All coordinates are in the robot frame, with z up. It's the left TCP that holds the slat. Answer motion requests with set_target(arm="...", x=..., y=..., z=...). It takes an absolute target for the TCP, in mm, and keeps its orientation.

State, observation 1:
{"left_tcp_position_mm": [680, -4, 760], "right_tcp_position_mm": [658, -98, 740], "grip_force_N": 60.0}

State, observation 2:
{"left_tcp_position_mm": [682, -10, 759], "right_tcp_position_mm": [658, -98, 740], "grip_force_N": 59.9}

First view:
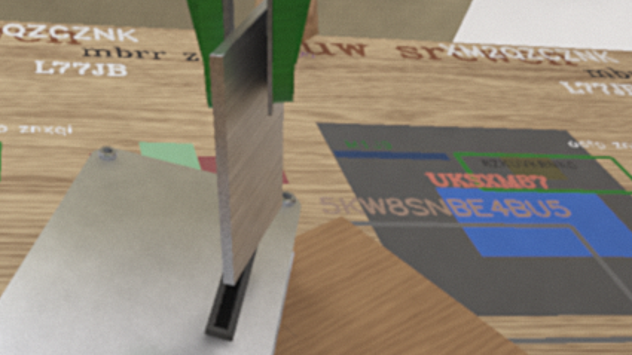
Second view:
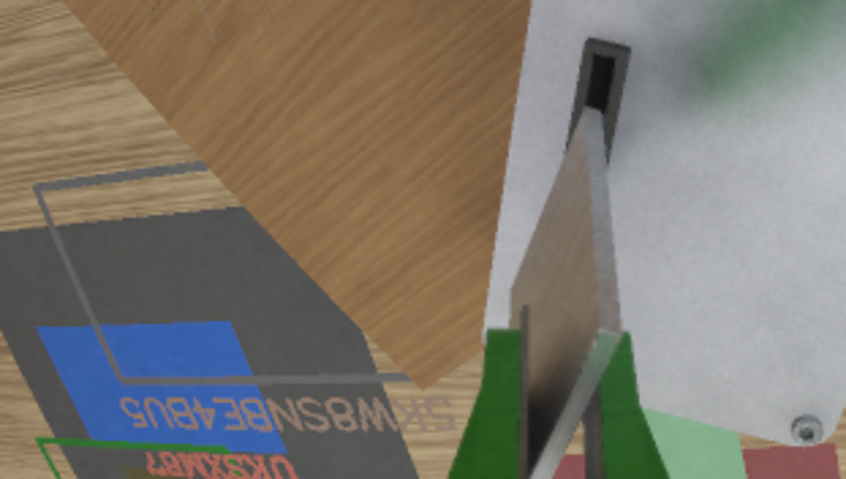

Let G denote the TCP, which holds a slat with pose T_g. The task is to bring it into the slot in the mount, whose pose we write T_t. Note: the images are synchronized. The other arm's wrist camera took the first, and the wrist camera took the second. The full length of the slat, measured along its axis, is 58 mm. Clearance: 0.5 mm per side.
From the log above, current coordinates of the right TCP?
[658, -98, 740]

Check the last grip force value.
59.9 N

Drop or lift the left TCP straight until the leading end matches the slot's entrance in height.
set_target(arm="left", x=682, y=-10, z=747)
